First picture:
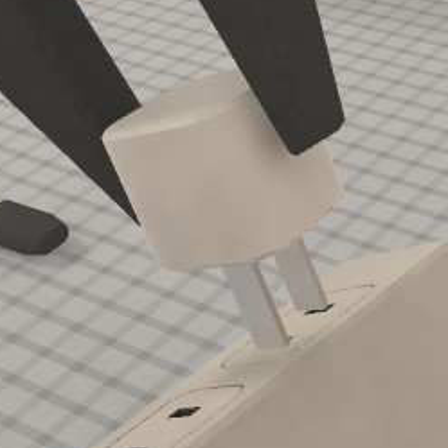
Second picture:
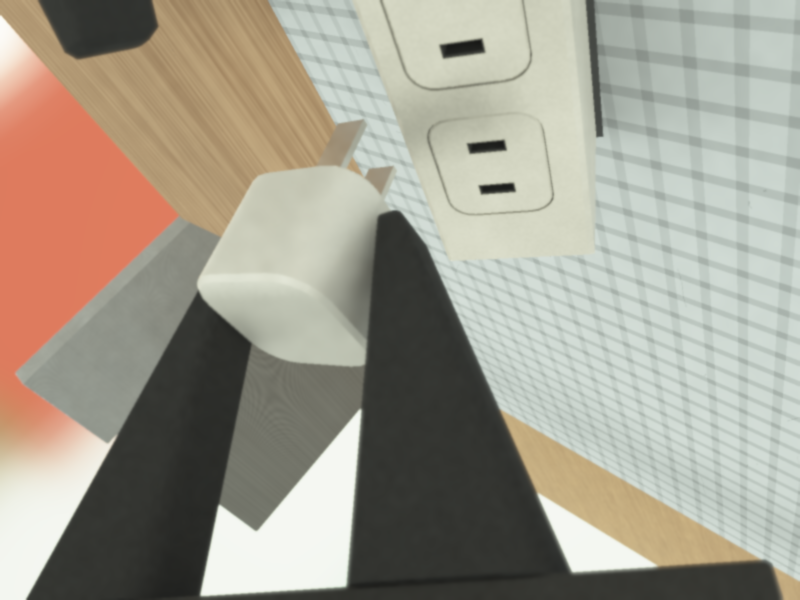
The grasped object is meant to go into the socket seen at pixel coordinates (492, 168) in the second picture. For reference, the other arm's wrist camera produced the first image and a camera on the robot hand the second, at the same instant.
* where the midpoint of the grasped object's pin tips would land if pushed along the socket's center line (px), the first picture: (311, 360)
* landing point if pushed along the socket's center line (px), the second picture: (374, 123)
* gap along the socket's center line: 6.6 mm
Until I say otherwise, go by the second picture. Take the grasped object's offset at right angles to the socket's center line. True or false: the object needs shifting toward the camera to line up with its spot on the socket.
False
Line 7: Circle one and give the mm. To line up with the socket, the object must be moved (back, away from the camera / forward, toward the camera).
Back, away from the camera, 6.9 mm
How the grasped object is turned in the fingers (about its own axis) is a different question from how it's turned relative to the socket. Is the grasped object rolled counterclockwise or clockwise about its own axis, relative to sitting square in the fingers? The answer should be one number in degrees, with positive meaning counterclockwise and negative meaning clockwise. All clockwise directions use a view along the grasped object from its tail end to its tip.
-1
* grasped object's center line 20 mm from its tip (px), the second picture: (333, 222)
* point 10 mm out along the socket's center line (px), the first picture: (274, 281)
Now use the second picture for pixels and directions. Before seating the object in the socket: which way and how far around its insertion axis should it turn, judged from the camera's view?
clockwise 11°
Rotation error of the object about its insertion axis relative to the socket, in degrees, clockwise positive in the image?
-11
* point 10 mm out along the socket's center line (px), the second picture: (488, 203)
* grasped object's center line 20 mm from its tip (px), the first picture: (251, 224)
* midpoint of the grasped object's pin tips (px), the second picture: (368, 146)
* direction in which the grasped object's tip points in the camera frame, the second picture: [0.31, -0.82, 0.47]
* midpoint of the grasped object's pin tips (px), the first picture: (294, 327)
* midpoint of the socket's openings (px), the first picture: (298, 325)
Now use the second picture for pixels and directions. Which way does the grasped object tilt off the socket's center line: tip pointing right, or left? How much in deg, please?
9° right
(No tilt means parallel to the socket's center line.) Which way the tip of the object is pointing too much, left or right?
It points too much to the right.
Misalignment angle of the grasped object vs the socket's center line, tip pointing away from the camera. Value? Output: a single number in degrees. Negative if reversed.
-3
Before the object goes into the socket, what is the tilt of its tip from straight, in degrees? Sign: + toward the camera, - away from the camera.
+3°
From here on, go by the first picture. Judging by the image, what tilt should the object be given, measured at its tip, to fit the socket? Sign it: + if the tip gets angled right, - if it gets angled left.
5°
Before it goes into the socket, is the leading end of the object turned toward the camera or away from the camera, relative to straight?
away
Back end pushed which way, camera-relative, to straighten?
Away from the camera.
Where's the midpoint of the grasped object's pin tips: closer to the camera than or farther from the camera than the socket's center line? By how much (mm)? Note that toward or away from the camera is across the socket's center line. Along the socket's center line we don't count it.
26.9 mm closer
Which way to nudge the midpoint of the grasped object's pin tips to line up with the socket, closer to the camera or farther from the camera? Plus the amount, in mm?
26.9 mm farther
